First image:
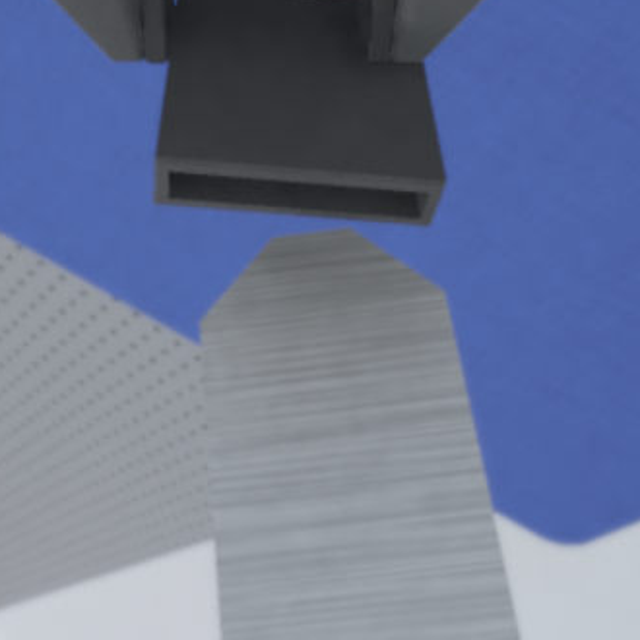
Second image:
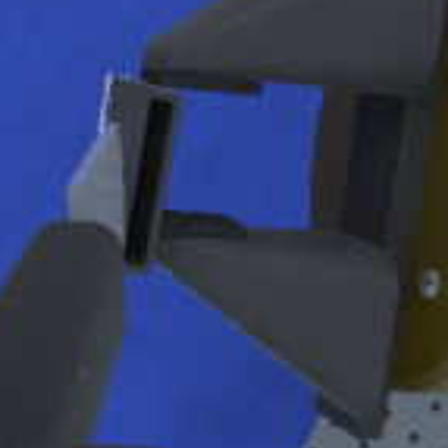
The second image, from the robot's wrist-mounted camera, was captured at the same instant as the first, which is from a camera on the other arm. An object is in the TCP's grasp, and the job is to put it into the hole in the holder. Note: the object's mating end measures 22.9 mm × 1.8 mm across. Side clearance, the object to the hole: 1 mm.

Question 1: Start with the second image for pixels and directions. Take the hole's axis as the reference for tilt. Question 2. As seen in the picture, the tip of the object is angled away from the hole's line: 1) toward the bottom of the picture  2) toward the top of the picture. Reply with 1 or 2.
2
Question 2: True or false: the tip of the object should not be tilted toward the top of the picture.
True
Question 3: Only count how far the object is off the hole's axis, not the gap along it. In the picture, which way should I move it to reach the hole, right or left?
right
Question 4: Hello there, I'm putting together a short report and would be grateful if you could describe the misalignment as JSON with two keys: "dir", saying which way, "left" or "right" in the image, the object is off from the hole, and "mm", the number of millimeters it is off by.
{"dir": "left", "mm": 4.4}
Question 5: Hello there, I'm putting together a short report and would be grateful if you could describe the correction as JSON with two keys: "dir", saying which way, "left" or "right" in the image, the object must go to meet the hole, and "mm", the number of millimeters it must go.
{"dir": "right", "mm": 4.4}
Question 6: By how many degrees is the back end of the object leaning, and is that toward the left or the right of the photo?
15°, toward the left.
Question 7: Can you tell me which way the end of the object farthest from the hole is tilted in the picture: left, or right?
Left
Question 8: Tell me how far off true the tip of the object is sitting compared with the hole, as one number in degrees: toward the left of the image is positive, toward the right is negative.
-15°
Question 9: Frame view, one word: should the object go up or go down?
up
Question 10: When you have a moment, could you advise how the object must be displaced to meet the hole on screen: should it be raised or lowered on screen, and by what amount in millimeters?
Raised, 1.0 mm
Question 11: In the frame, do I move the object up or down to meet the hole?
up
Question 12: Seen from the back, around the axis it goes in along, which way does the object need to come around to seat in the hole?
Clockwise
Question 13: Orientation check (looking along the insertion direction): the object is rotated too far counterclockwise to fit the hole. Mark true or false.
True
